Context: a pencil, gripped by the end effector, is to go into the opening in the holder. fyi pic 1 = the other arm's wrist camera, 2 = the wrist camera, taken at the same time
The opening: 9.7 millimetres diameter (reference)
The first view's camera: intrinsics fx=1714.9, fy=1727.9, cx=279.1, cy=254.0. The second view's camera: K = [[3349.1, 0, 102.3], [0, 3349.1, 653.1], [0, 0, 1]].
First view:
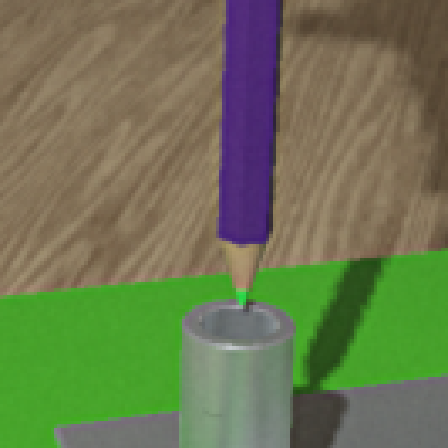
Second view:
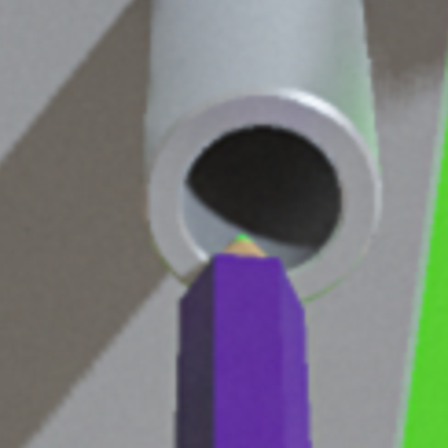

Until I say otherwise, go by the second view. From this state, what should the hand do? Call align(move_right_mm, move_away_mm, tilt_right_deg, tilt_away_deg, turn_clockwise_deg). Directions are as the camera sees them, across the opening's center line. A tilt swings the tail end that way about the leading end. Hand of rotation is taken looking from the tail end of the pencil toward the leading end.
align(1.2, -1.8, 0, 0, 0)
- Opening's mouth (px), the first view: (239, 321)
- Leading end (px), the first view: (242, 304)
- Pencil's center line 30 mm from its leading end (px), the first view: (251, 78)
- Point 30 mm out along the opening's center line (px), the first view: (248, 95)
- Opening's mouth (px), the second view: (261, 203)
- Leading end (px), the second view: (241, 240)
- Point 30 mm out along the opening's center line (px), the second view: (266, 421)
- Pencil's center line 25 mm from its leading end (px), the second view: (242, 423)
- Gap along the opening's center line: 1 mm
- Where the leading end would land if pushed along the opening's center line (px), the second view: (241, 231)
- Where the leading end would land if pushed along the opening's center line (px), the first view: (241, 314)
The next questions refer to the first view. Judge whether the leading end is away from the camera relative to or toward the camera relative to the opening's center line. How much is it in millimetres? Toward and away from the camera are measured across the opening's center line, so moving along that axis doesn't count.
Away, 2 mm
